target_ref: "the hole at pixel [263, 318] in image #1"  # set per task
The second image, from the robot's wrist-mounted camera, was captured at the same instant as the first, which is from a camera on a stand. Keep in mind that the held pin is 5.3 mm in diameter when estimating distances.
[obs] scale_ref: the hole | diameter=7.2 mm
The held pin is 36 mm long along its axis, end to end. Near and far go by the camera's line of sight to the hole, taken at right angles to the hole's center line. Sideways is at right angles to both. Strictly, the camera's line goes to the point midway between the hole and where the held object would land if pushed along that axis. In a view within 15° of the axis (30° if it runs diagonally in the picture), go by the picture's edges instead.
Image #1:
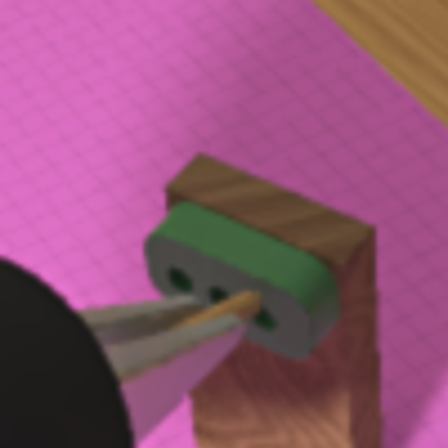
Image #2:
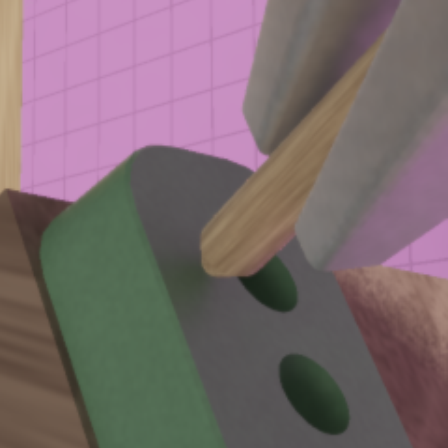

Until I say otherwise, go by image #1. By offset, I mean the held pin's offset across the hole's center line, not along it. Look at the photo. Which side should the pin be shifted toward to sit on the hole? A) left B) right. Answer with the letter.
B
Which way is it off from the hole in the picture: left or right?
Left
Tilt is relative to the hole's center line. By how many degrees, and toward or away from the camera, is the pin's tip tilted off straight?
16 degrees, away from the camera.
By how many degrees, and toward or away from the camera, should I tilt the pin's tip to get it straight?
16 degrees, toward the camera.
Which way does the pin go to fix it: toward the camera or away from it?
Away from the camera, 5 mm.
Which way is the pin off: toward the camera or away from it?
Toward the camera, 5 mm.
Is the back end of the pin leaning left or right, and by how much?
Left, 15°
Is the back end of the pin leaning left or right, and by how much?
Left, 15°
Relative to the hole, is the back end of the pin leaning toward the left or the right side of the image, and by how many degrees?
Toward the left side, 15 degrees
